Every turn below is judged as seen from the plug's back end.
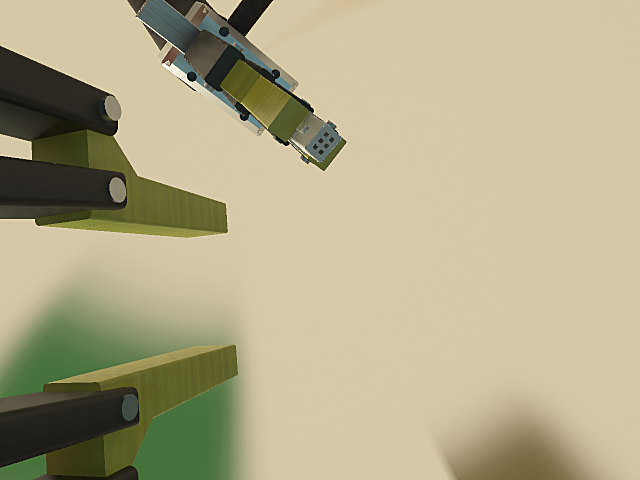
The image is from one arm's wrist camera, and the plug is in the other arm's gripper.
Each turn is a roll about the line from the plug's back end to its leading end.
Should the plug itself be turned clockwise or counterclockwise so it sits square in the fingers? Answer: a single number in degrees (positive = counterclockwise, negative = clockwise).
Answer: -5
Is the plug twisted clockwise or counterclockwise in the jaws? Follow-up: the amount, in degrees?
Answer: counterclockwise, 5 degrees
